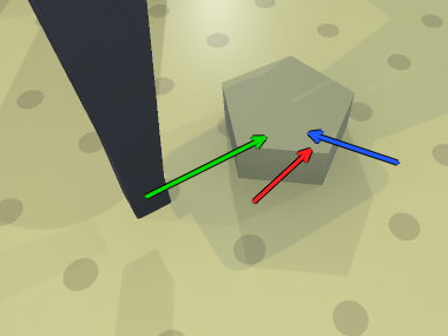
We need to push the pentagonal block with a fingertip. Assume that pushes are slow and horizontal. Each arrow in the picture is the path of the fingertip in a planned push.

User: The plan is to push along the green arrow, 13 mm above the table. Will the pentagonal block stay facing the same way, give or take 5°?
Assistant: No.
